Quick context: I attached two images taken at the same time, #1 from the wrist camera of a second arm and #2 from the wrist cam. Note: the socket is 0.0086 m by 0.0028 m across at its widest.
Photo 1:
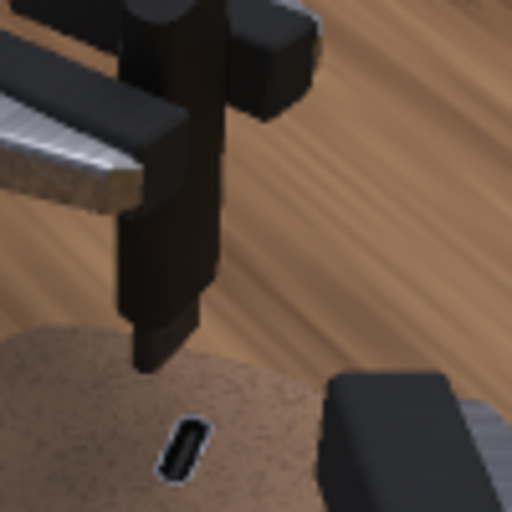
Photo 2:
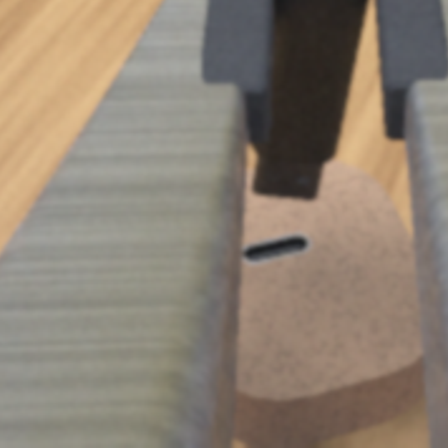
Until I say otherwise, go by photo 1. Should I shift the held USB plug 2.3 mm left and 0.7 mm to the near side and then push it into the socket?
Not yet. That move goes the wrong way. Tilt the held USB plug's top 7 degrees to the far side, pivoting on its tip. Roll it 18 degrees counterclockwise, as seen from its top. Move the held USB plug 2.3 mm right and 0.7 mm to the near side. Then guide it straight in.
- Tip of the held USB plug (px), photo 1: x=165, y=345
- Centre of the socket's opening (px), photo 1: x=183, y=449
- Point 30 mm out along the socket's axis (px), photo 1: x=203, y=189
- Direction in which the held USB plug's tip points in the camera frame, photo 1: [0.06, 0.70, 0.71]
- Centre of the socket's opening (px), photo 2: x=276, y=248
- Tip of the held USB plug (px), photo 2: x=284, y=193
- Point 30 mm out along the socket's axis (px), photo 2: x=285, y=62
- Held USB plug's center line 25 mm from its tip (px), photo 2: x=317, y=23
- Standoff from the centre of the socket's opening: 11.8 mm
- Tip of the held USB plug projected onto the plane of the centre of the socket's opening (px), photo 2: x=280, y=262
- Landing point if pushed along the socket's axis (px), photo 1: x=159, y=442
